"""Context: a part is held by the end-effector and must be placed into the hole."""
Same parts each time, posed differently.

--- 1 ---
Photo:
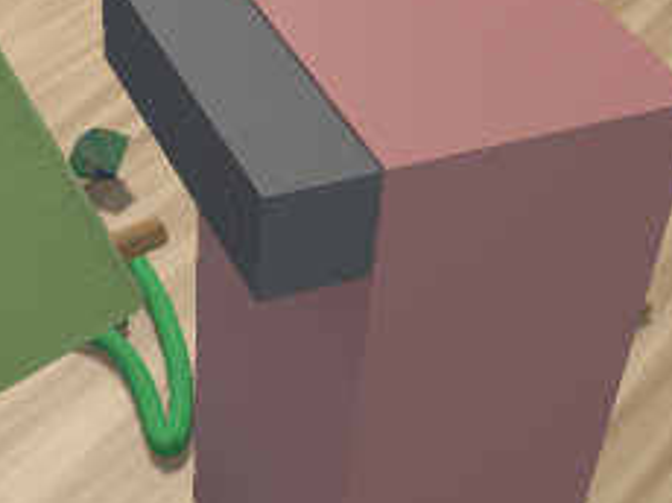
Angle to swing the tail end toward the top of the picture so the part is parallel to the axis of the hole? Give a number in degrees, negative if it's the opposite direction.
9
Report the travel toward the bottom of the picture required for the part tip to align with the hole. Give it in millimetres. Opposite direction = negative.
-1

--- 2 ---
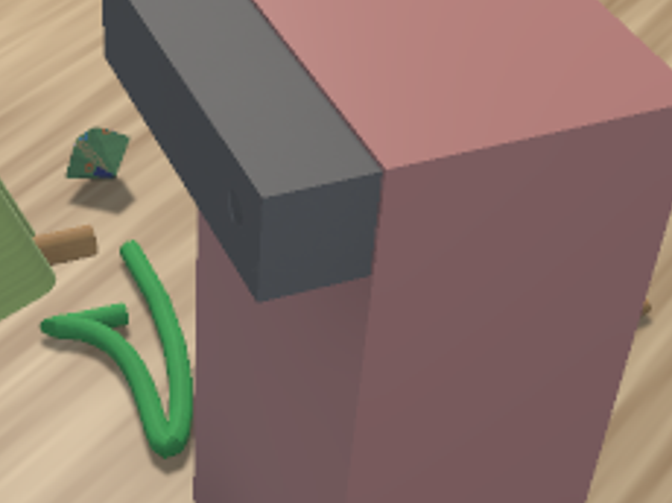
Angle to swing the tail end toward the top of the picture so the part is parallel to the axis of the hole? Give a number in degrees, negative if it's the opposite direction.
0
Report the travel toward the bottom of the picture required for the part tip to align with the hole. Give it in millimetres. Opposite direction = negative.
0

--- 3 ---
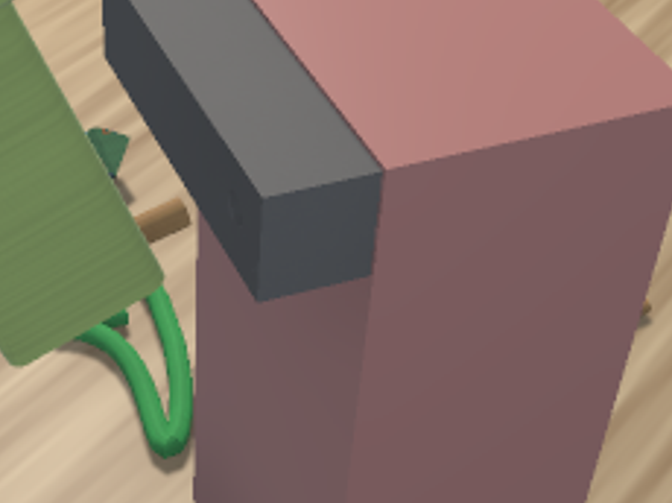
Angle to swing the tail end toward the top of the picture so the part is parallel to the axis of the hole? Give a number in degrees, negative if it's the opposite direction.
11
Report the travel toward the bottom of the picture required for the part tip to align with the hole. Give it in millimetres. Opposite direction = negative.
1

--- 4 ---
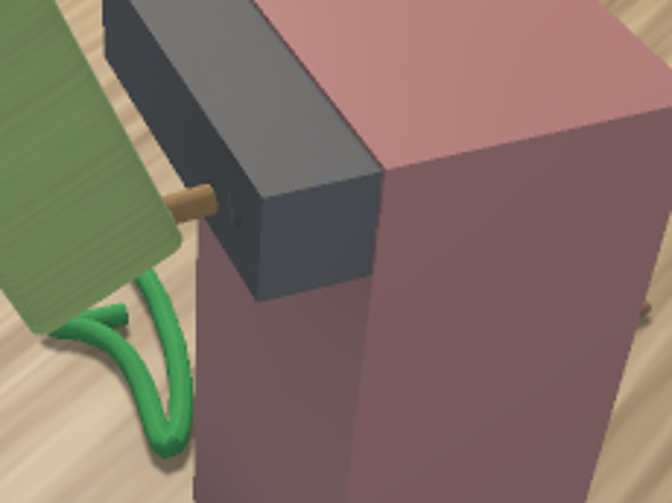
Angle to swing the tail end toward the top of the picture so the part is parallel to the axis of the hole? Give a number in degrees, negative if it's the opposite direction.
3
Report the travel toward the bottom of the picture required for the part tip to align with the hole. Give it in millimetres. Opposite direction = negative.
2

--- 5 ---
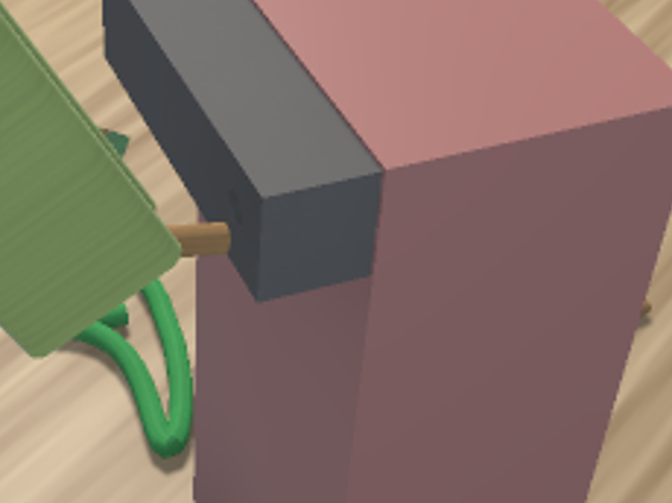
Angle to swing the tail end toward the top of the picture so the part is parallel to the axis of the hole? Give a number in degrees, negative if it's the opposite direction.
-8
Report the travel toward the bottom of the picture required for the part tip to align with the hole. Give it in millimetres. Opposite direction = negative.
-3
